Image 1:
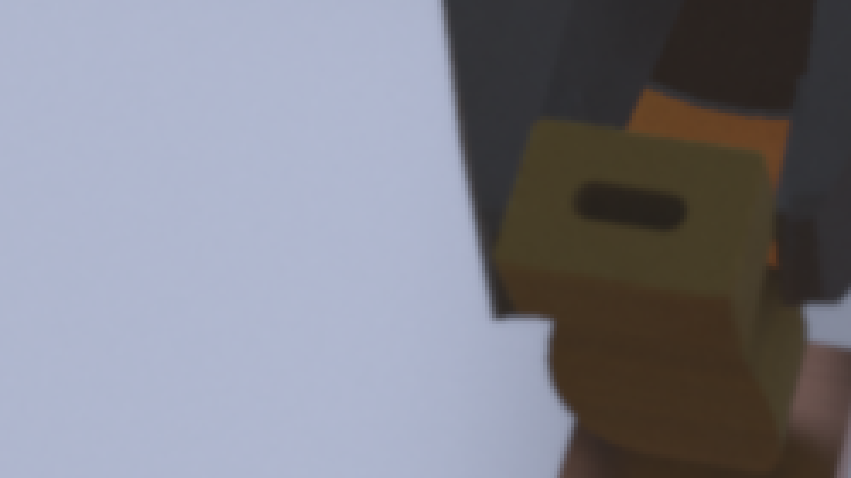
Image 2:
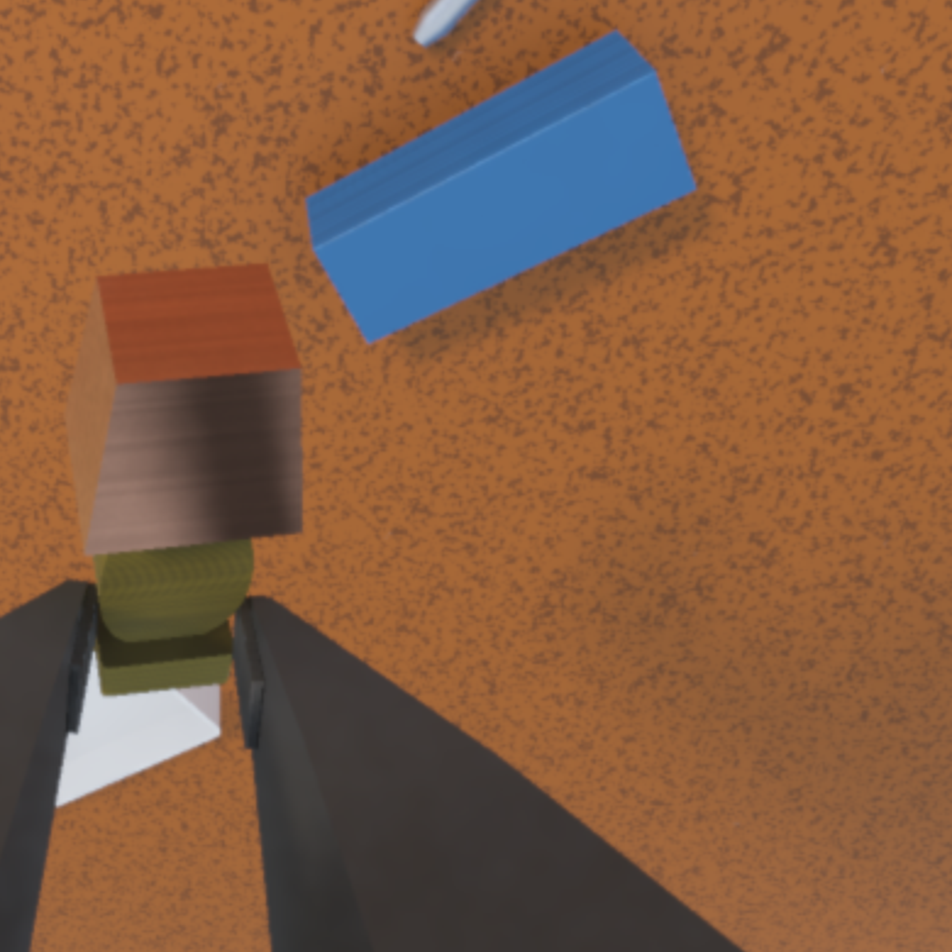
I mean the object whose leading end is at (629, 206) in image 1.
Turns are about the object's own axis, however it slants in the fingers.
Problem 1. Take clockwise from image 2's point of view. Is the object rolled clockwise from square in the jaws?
No

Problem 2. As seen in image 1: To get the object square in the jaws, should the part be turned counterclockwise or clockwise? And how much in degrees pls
Counterclockwise, 13°
